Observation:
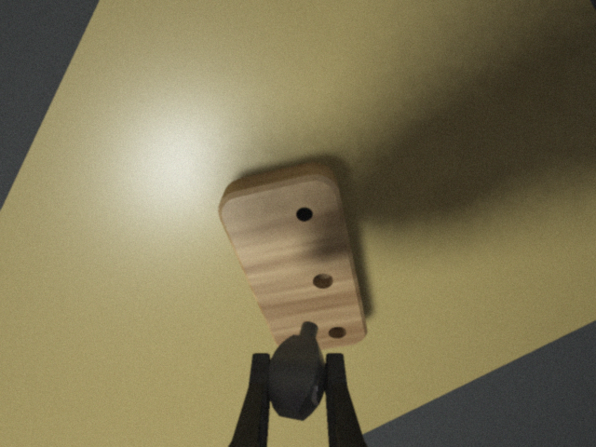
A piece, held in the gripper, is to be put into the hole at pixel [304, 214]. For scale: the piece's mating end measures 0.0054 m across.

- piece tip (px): (310,325)
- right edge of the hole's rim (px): (312,214)
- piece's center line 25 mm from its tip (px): (289,410)
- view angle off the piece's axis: 61°
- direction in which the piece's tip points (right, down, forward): [0.25, -0.67, 0.70]
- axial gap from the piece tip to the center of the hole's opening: 25 mm
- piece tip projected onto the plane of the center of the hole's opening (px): (308,271)
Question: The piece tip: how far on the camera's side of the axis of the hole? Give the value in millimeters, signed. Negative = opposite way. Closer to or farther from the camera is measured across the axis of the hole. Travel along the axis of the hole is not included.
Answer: -26
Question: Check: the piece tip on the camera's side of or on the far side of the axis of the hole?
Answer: far side
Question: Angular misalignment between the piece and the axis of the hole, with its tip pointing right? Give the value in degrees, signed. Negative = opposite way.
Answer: +15
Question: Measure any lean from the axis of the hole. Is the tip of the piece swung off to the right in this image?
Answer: Yes.
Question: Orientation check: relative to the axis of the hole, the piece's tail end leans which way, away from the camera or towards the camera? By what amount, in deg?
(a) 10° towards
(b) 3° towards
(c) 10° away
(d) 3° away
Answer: c
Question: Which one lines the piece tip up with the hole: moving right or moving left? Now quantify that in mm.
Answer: left, 1 mm
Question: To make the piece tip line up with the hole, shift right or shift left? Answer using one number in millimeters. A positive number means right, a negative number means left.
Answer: -1
